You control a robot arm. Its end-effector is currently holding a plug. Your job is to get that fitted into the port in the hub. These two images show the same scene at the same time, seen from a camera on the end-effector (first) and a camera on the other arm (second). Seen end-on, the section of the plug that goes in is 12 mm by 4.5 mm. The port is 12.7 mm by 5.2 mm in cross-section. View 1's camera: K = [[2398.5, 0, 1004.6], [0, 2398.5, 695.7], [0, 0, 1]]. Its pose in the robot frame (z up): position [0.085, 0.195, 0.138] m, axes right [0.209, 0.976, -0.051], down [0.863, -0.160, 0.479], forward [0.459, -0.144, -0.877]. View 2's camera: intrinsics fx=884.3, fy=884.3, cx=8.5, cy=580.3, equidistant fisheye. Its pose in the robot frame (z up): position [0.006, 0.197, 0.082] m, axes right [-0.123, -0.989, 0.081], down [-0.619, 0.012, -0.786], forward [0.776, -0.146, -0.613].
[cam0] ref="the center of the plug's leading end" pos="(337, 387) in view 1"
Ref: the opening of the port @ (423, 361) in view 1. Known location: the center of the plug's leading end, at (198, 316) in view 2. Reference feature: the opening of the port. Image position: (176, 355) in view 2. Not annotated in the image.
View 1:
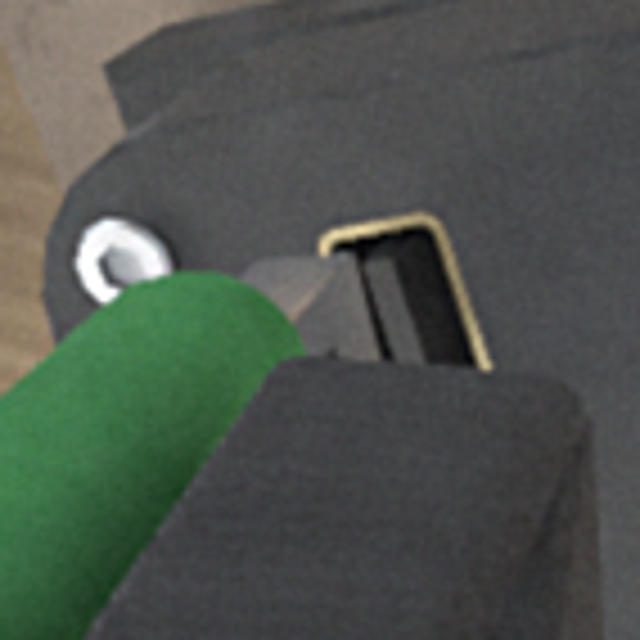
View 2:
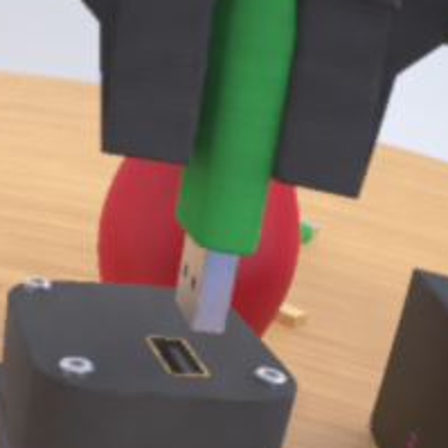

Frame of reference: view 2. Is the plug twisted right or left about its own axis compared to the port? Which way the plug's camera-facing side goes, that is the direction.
left
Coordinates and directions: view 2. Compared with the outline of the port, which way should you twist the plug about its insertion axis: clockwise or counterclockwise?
Twist it counterclockwise.
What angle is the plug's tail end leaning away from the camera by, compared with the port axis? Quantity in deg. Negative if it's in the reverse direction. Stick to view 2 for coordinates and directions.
0
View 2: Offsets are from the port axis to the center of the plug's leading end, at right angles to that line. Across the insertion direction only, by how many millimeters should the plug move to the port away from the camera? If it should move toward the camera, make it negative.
+1 mm
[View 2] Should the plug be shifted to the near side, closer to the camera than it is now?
No
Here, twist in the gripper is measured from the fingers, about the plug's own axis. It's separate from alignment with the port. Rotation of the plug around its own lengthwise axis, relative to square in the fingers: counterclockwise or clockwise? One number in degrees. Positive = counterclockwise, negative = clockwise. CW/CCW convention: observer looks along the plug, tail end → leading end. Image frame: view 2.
10
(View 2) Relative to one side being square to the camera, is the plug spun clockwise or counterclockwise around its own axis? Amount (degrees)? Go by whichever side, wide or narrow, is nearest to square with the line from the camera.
counterclockwise, 16°
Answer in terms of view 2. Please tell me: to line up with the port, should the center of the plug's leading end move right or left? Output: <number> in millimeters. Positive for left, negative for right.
2
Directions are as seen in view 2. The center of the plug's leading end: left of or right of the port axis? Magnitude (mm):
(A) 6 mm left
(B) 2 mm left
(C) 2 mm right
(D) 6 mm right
C
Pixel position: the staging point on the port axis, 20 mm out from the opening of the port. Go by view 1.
(288, 544)
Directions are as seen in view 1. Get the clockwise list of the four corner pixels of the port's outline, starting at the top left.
(324, 241), (432, 220), (518, 475), (414, 494)
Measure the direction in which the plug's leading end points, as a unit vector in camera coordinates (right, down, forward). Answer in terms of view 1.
[0.05, -0.48, 0.88]
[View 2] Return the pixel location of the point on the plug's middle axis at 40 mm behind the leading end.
(247, 30)
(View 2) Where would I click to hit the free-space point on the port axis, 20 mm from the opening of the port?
(200, 222)
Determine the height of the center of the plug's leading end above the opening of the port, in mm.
7 mm
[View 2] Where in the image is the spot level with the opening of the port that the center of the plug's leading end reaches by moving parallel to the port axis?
(189, 361)
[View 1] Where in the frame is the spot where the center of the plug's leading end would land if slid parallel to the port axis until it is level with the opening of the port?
(381, 333)
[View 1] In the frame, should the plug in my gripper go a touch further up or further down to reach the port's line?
down
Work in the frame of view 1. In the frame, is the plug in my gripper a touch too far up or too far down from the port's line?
up
